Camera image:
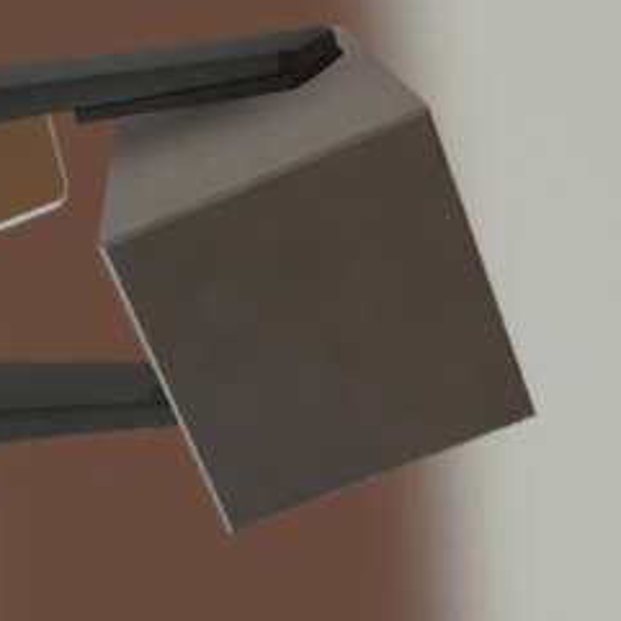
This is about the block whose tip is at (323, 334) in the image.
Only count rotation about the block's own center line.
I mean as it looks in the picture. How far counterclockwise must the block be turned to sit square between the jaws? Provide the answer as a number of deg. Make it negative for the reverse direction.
-9
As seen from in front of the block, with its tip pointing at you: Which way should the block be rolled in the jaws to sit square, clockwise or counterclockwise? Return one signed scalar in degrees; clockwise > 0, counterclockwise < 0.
9
